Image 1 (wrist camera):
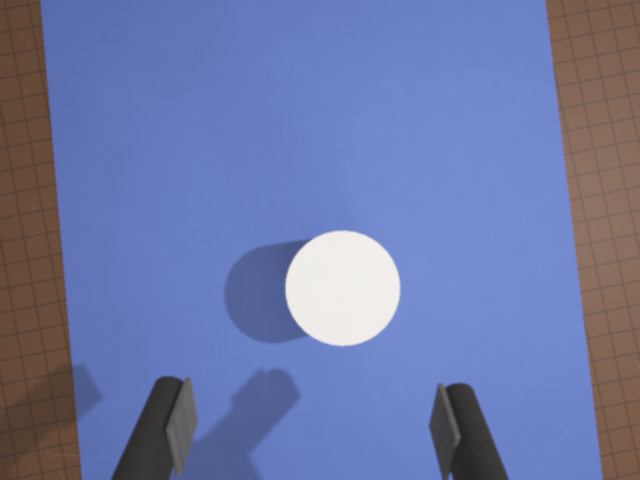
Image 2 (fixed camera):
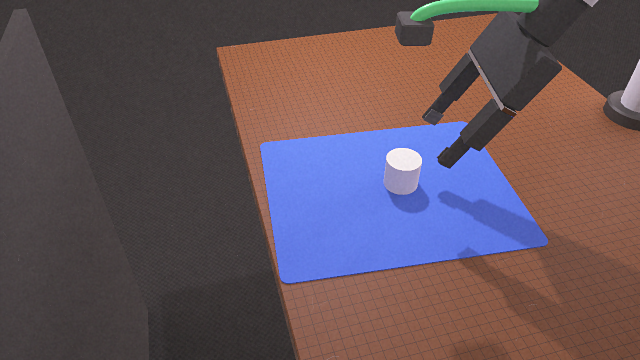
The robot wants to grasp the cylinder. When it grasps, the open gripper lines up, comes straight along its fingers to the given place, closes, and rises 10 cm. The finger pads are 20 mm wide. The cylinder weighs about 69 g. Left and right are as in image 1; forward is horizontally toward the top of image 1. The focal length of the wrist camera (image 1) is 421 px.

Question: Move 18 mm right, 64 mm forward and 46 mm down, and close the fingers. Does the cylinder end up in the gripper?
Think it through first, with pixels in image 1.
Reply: Open fingertips: (267, 214) and (443, 218)
Their height above the table: 35 mm
Way in: clear.
The fingers overlap it by 15 mm from their tips.
They meet a corner or a slope.
That's too steep for friction to hold.
Answer: No.

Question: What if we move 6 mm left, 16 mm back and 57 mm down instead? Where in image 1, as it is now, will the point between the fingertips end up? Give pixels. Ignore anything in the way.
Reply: (301, 391)
